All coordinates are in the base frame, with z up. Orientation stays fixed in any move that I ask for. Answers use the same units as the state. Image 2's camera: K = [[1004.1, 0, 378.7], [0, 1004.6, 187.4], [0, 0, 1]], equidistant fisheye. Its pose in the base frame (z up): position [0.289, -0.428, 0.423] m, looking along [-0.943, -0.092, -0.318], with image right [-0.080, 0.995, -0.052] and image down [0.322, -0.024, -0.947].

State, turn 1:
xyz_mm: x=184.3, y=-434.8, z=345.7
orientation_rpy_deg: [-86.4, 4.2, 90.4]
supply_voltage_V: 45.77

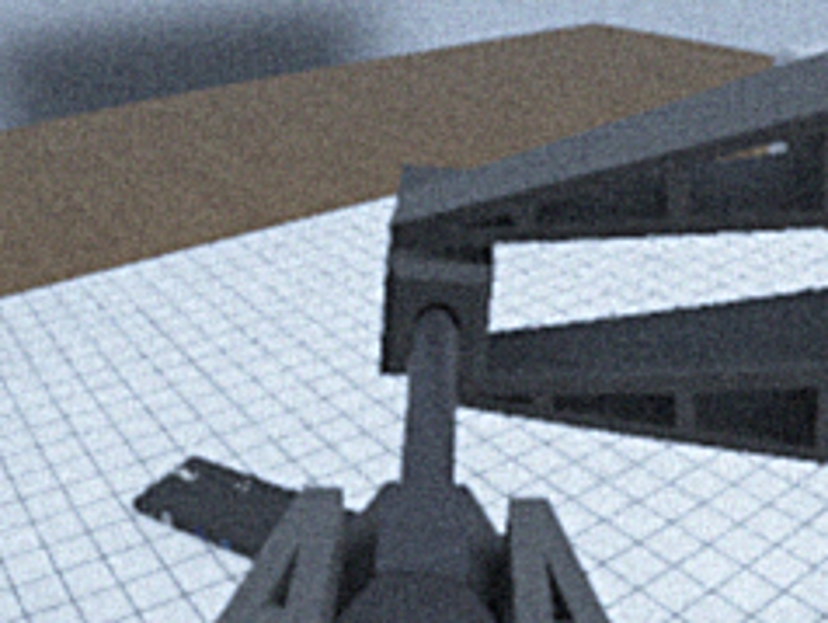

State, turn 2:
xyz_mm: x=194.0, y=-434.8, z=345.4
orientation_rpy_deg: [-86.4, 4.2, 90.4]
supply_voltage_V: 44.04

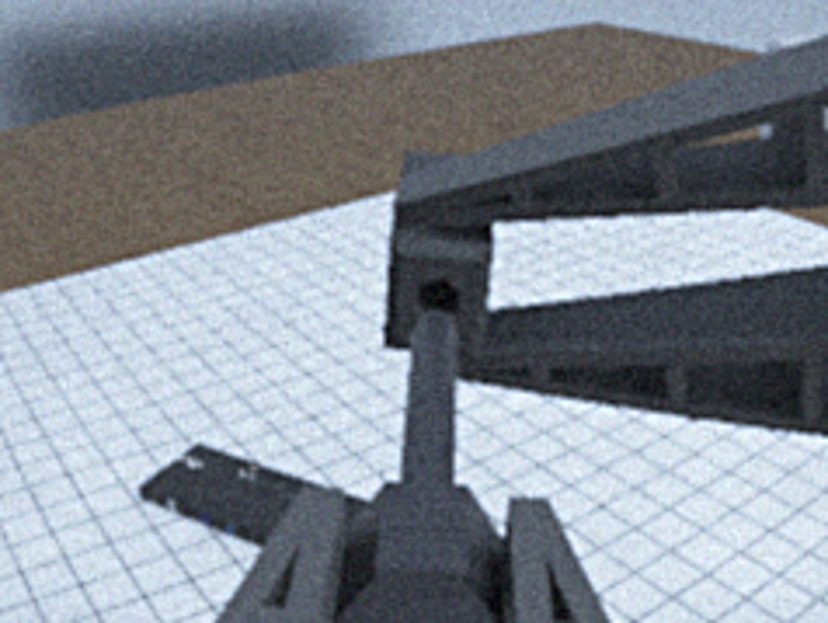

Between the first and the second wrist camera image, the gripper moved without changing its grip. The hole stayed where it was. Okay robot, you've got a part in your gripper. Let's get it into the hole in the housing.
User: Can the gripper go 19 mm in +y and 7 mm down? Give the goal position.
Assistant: x=194.0, y=-415.8, z=338.4
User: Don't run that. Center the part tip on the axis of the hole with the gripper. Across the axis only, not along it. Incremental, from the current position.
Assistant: x=-0.1, y=-0.3, z=-4.6
